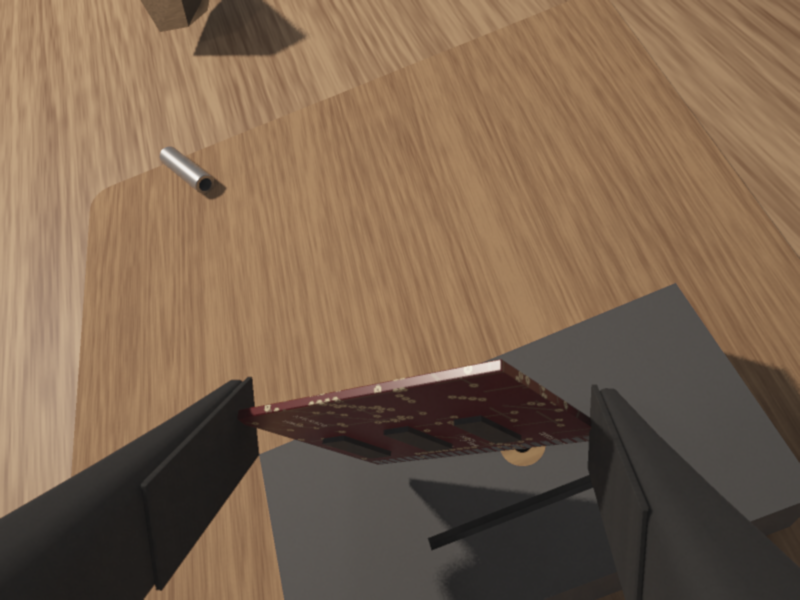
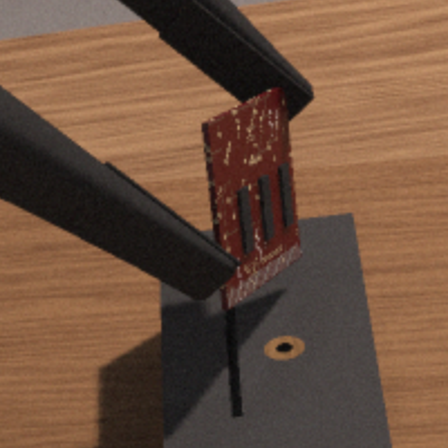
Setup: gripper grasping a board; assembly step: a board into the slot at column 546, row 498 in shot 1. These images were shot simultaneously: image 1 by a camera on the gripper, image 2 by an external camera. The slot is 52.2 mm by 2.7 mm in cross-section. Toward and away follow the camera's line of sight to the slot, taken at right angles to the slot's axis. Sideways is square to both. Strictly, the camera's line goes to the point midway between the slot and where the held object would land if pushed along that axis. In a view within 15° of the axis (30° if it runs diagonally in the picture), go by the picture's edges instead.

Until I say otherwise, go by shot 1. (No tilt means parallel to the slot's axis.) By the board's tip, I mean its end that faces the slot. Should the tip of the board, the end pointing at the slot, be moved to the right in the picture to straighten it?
No
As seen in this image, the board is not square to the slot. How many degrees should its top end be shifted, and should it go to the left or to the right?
19 degrees, to the right
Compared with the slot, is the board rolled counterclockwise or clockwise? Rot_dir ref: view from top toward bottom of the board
Clockwise
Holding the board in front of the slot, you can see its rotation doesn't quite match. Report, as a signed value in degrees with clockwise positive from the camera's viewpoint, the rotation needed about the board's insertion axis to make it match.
-21 degrees
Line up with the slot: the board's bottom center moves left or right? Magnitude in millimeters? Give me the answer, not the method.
7.1 mm right
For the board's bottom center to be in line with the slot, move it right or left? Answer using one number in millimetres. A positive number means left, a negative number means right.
-7.1
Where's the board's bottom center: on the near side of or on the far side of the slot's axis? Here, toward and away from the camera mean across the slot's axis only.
Far side
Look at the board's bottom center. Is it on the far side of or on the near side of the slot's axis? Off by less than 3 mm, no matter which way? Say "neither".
Far side
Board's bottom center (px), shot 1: (482, 449)
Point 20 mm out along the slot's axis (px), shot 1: (535, 471)
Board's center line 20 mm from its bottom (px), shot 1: (428, 426)
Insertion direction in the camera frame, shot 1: [0.28, 0.50, 0.82]
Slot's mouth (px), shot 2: (232, 354)
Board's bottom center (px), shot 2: (263, 282)
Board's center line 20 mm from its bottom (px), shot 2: (255, 199)
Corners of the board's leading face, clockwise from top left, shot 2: (223, 309), (294, 258), (300, 258), (229, 309)
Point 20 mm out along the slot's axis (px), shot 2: (221, 283)
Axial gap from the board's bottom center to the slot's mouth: 14.1 mm
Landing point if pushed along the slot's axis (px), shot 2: (270, 331)
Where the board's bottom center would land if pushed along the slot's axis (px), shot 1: (493, 469)
